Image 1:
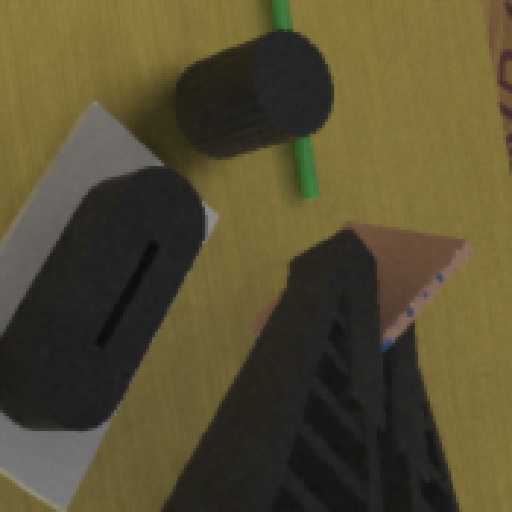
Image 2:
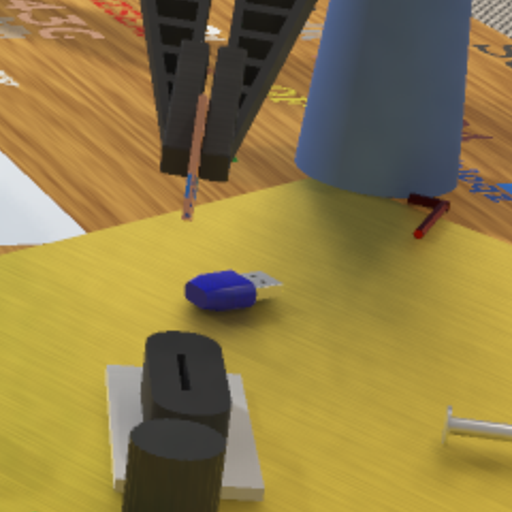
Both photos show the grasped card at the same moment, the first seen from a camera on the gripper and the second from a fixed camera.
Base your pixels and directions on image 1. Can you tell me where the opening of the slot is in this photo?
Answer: [128, 293]
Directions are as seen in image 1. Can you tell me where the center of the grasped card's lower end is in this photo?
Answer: [300, 277]
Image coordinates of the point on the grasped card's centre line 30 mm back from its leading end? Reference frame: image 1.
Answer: [408, 304]
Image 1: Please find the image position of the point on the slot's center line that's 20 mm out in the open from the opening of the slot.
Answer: [193, 282]
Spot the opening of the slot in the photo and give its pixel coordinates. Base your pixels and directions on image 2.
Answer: [183, 372]
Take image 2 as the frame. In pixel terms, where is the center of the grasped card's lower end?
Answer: [186, 220]
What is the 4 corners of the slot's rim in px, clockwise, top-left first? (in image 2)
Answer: [176, 354], [185, 354], [191, 390], [181, 390]
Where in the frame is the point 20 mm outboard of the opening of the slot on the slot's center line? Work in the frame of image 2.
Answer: [191, 303]
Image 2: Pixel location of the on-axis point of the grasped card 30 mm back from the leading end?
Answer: [203, 105]
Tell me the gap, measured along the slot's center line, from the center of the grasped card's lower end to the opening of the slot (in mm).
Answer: 43.1 mm
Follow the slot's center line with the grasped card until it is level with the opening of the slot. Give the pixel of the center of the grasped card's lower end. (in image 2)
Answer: [169, 372]
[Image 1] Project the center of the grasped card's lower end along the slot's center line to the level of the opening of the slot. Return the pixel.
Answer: [144, 301]
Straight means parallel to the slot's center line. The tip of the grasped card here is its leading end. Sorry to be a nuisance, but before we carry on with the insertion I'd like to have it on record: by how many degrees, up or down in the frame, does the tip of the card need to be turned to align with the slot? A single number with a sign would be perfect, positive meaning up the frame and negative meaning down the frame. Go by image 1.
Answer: -11.1°
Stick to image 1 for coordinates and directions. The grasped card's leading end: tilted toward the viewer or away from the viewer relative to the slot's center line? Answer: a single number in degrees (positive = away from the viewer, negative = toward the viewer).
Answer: 16.0
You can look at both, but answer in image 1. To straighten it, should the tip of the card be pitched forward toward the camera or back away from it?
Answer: The tip should be pitched forward toward the camera.
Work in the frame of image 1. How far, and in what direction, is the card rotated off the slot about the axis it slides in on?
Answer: 8.0 degrees clockwise
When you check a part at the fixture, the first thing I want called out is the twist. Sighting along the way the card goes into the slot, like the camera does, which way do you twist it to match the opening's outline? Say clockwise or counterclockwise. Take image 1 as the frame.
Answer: counterclockwise
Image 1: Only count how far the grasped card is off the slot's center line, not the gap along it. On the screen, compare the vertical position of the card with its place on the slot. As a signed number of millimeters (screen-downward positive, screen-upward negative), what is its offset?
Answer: +2.0 mm
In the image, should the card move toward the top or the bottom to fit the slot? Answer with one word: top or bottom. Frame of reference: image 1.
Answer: top
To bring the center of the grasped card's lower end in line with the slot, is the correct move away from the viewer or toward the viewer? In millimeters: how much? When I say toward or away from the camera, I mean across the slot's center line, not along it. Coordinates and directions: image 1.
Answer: toward, 3.3 mm
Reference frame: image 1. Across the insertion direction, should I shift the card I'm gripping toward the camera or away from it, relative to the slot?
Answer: I should shift it toward the camera.
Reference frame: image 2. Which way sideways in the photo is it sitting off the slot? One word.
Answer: left
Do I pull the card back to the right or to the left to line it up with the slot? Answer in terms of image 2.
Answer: right
